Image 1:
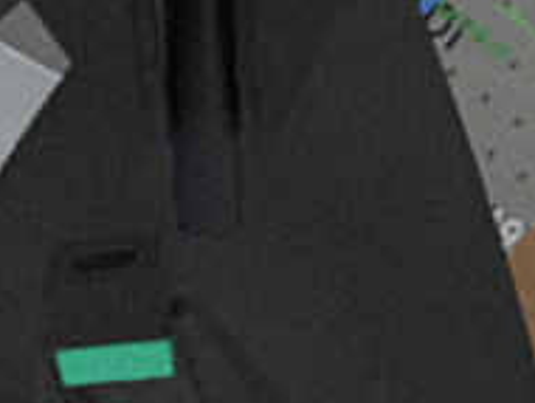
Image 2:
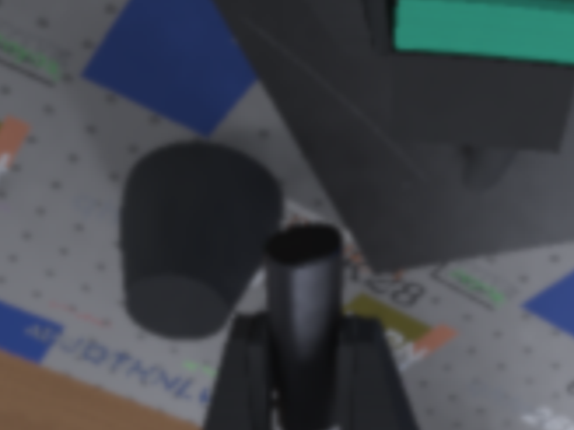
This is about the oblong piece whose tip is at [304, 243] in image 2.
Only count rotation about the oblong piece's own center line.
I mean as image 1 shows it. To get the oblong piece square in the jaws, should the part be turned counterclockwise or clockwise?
Counterclockwise
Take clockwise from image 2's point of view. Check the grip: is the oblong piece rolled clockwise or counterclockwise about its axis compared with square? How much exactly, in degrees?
Counterclockwise, 22.2°
